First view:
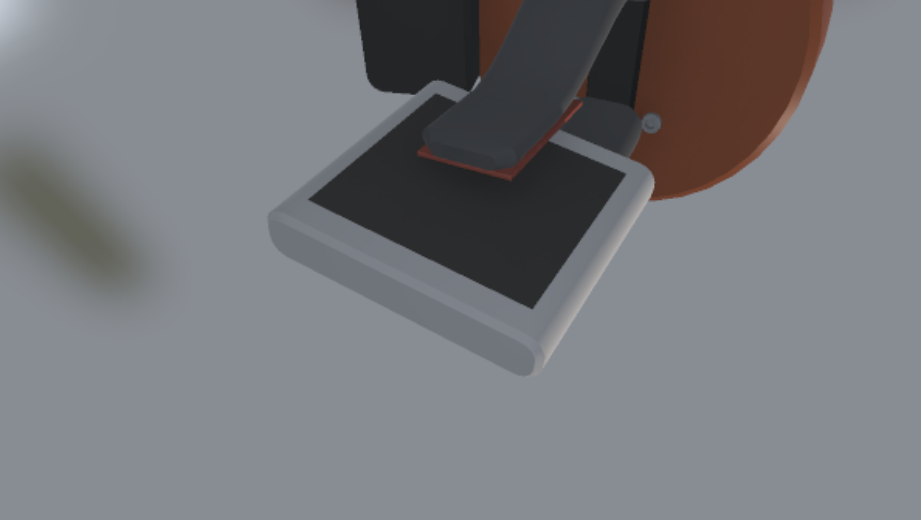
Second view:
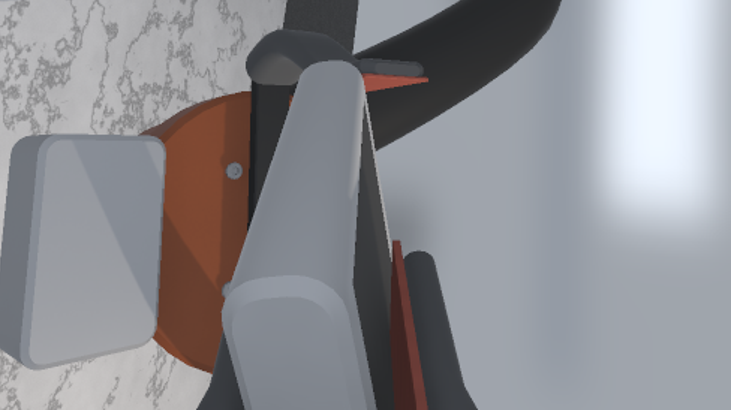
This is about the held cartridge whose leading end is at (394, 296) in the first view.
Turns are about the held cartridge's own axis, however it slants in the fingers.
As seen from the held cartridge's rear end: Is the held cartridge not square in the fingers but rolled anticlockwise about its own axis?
yes
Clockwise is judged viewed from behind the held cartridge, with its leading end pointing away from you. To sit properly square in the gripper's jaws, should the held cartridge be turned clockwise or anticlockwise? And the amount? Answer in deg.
9.5° clockwise
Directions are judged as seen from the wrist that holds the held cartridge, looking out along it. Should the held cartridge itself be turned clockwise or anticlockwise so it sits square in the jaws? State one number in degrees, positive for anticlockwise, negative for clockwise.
-9.5
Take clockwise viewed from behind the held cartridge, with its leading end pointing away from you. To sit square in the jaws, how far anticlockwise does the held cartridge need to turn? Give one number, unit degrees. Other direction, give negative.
-9.5
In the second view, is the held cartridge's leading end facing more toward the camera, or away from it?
away
